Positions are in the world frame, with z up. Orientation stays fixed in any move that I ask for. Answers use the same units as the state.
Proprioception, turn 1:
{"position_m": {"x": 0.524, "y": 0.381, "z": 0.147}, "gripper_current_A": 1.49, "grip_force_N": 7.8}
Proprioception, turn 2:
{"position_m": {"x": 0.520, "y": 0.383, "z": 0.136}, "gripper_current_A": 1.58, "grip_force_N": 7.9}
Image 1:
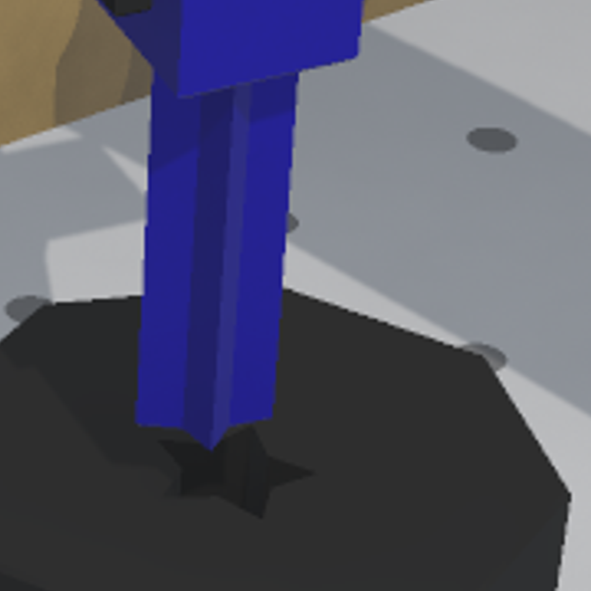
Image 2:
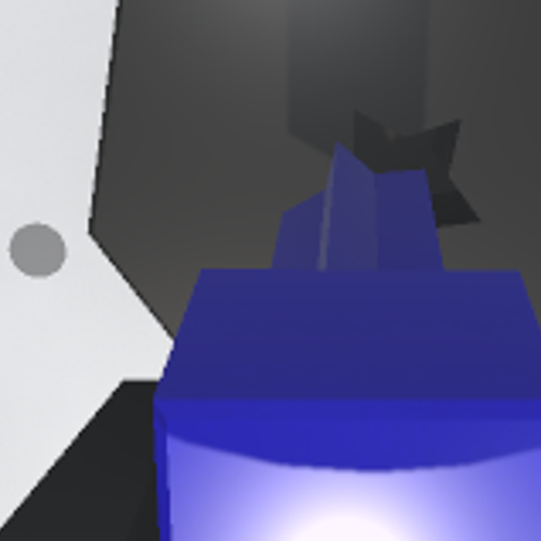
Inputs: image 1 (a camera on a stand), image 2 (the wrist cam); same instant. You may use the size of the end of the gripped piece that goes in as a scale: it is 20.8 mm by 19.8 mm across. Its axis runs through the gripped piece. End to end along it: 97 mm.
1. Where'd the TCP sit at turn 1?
{"x": 0.524, "y": 0.381, "z": 0.147}
